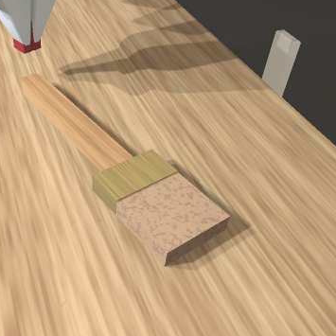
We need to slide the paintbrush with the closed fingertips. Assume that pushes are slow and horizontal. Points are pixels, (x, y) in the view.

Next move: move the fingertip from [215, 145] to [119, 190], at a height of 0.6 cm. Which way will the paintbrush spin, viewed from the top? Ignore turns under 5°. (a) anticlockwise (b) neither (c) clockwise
c
